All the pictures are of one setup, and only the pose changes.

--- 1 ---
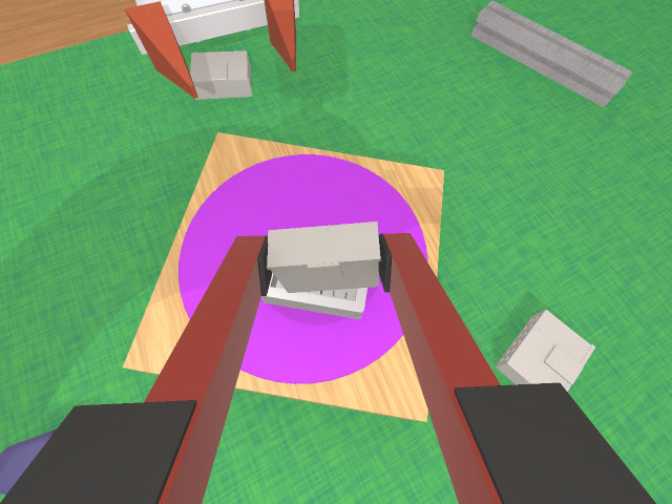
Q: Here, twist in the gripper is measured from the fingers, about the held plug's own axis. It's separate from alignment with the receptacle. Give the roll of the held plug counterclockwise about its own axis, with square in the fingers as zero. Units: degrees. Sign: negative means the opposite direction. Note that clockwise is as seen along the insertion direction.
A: -0.1
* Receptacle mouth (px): (315, 279)

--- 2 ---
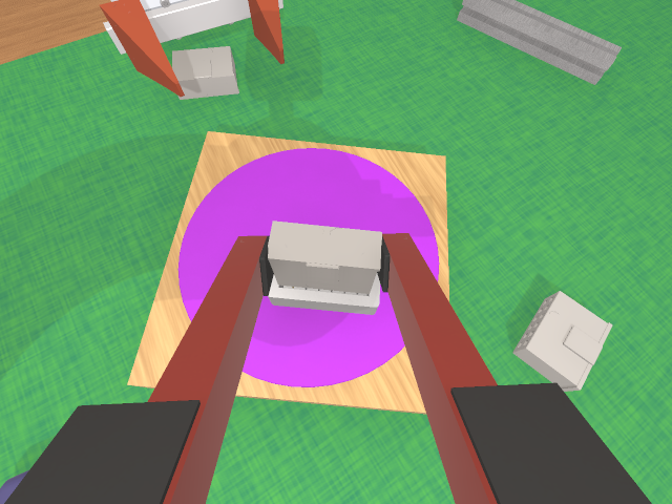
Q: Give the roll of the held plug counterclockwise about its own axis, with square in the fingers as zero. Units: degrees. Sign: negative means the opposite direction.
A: -7.6
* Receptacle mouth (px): (325, 276)

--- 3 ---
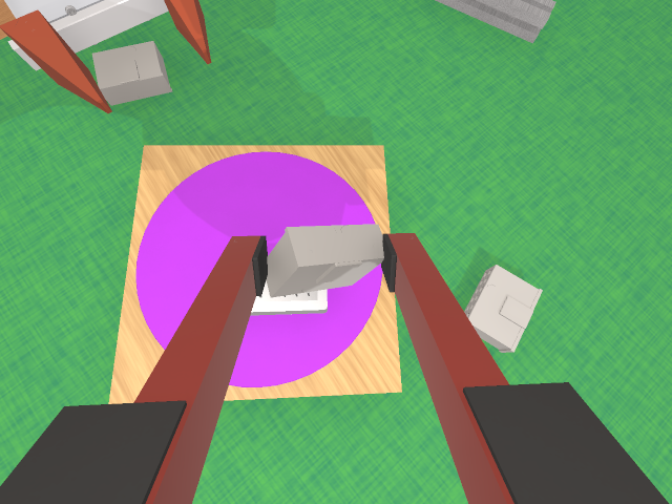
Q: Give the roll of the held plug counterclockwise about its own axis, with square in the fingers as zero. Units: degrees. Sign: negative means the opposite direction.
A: 17.6
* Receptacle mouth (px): (275, 286)

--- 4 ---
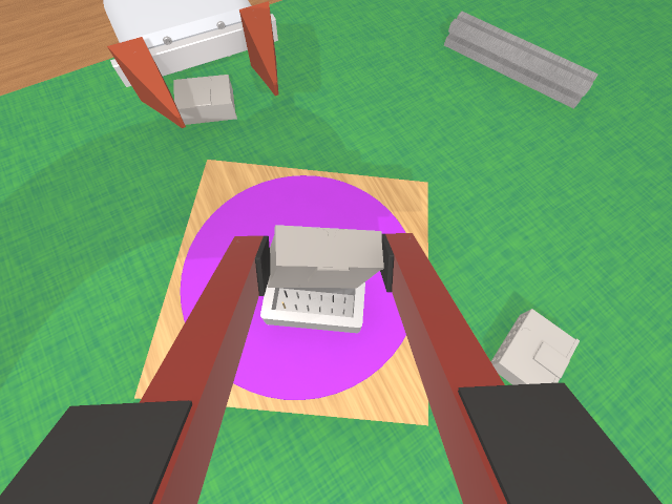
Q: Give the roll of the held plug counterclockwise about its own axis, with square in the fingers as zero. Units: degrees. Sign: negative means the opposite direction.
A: 2.6
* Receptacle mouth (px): (314, 298)

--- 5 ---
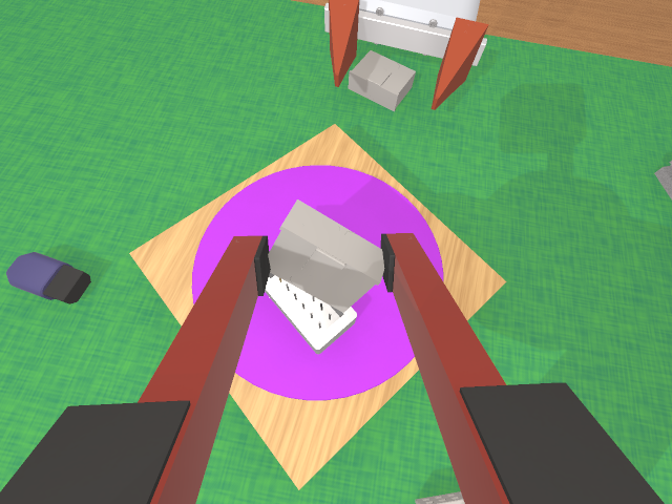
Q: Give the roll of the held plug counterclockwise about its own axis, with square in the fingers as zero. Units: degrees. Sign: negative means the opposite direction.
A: -21.7
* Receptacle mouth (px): (303, 292)

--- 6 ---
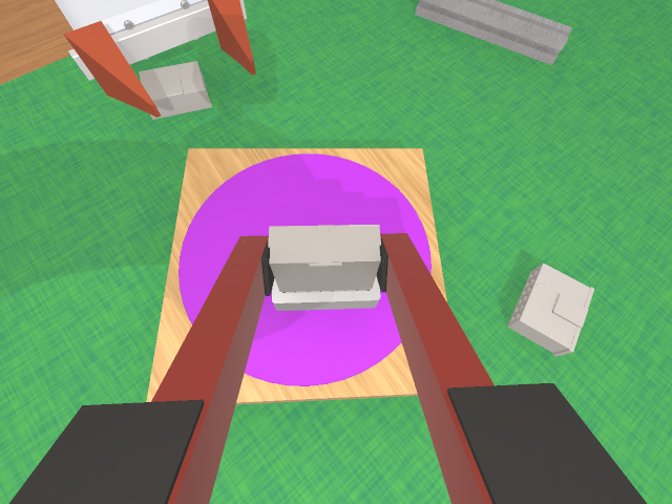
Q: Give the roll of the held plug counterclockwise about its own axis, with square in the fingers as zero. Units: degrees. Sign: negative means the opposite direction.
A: 0.0
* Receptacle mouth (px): (326, 276)

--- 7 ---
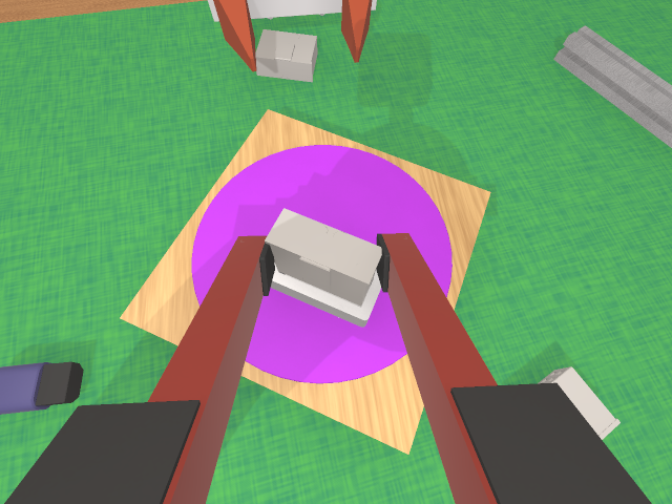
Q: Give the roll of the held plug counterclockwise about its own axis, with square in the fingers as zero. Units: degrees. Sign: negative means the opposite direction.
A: -25.8
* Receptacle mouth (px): (326, 274)

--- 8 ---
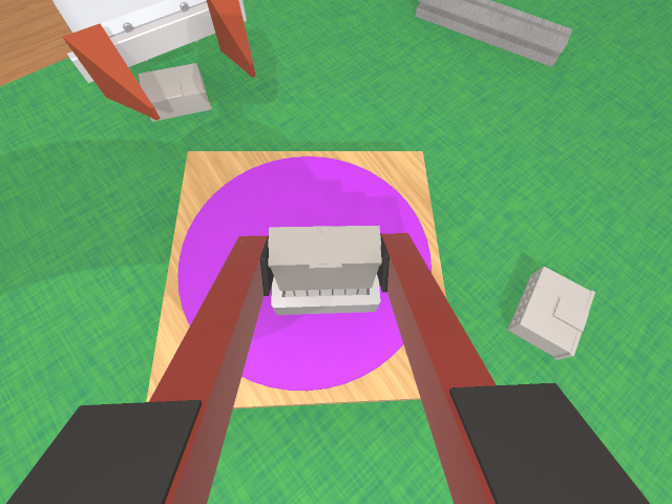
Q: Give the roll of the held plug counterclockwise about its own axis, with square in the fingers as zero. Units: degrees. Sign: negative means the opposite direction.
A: 0.0
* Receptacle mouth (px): (326, 280)
